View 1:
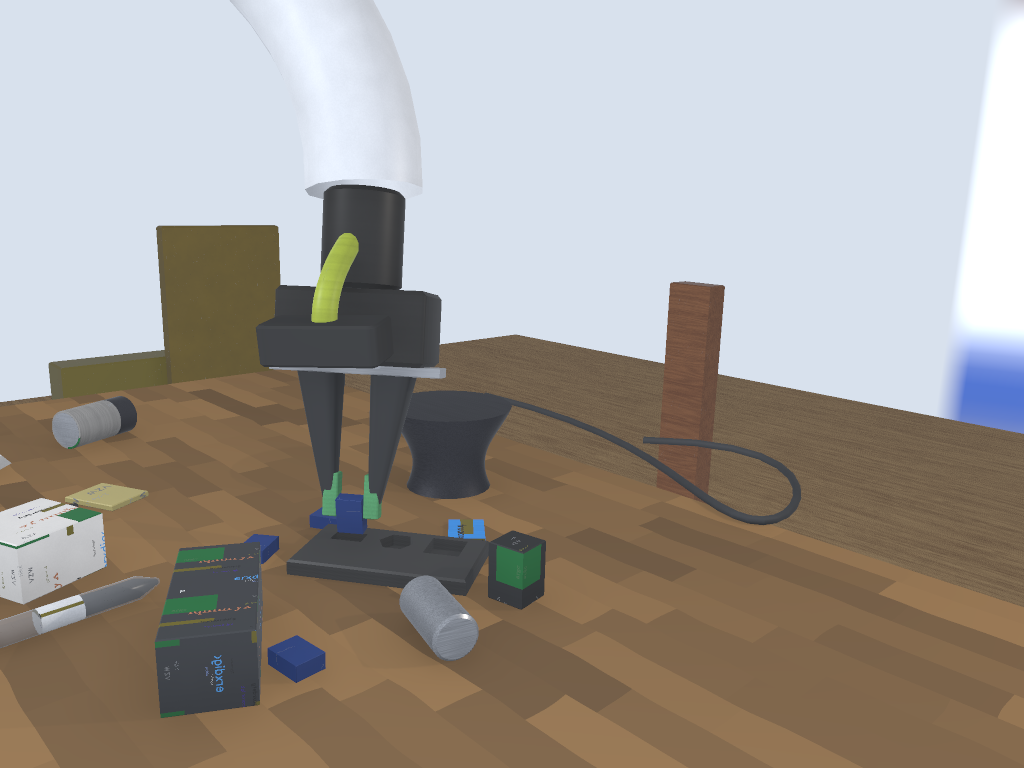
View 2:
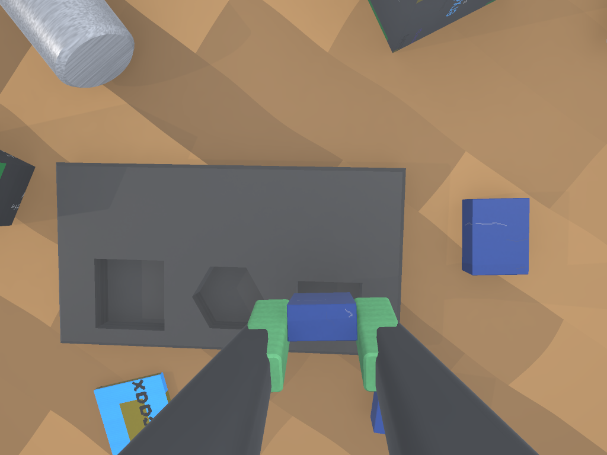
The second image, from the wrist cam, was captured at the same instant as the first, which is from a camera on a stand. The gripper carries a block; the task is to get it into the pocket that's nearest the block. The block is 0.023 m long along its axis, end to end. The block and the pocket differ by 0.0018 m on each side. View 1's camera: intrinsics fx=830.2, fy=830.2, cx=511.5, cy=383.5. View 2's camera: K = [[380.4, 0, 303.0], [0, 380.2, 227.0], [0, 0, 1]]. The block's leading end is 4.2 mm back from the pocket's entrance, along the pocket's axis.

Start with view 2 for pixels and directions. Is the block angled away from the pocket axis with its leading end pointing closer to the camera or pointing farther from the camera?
Farther

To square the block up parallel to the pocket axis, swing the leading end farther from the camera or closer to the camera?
Closer

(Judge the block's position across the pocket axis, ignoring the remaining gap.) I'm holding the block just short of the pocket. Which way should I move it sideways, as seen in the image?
Right.

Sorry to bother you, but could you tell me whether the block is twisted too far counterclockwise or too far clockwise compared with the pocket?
Counterclockwise

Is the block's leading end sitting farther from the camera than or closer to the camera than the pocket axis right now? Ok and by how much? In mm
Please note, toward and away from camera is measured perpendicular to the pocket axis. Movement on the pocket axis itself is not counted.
0.5 mm farther

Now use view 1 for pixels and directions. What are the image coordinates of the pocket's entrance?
x=349, y=536

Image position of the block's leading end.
x=352, y=530

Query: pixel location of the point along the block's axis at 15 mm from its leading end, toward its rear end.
x=351, y=508

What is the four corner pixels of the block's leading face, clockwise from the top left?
x=342, y=525, x=367, y=527, x=363, y=534, x=337, y=532

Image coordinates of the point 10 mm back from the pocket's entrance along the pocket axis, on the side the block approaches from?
x=348, y=521

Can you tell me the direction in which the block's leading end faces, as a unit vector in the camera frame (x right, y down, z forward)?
[-0.01, 0.94, 0.34]

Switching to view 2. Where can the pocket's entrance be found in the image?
x=328, y=301

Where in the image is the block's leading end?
x=322, y=307

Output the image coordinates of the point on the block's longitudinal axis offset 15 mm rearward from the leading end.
x=322, y=316

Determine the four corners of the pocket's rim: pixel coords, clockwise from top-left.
x=296, y=280, x=362, y=283, x=361, y=322, x=295, y=319

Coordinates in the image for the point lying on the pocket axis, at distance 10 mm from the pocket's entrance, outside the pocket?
x=329, y=311

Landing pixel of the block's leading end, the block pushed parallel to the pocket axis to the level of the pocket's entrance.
x=322, y=303

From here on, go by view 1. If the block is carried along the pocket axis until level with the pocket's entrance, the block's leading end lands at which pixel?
x=352, y=536
